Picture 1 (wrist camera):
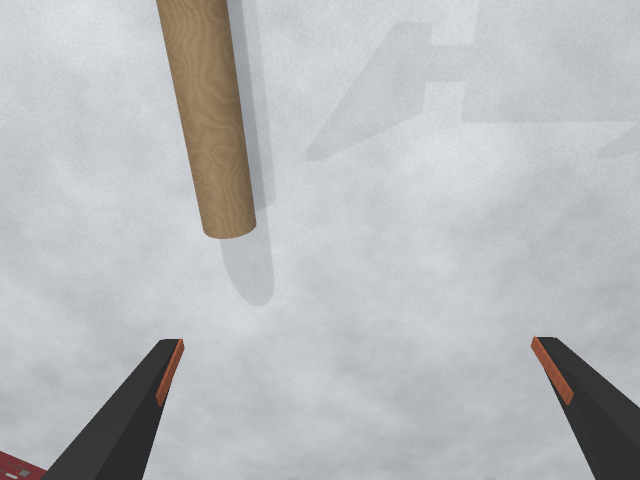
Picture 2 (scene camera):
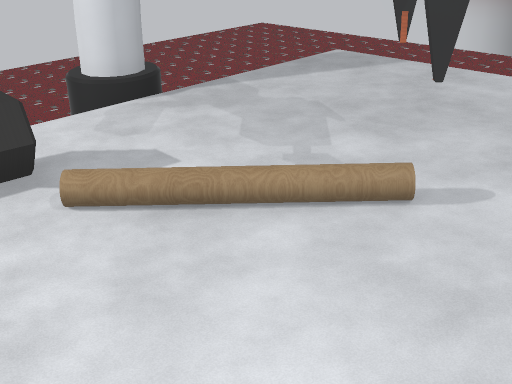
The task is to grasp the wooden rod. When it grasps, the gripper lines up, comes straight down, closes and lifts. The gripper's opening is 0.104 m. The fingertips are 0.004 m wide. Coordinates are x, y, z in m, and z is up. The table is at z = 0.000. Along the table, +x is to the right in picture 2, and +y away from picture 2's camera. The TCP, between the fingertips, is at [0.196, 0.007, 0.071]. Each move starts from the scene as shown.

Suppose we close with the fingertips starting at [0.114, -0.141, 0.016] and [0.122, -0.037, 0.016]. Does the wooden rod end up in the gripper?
No

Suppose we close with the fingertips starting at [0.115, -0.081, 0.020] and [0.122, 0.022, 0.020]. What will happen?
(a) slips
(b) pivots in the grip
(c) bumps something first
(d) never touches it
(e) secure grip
a

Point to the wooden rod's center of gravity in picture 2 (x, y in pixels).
[237, 184]

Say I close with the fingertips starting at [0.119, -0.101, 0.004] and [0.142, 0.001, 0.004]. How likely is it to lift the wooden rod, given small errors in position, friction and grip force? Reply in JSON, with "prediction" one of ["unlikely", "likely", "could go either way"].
{"prediction": "likely"}

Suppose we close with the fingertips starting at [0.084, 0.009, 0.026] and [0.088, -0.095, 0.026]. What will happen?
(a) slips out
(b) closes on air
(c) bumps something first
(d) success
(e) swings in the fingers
b

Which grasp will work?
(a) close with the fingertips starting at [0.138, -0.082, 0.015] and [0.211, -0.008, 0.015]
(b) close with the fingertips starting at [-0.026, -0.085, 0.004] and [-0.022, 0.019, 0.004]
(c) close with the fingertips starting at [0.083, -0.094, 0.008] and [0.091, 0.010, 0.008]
(c)

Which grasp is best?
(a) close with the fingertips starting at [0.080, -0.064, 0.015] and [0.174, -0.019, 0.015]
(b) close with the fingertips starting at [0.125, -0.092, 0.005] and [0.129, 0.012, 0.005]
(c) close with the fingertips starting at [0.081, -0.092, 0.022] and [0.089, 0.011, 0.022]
(b)
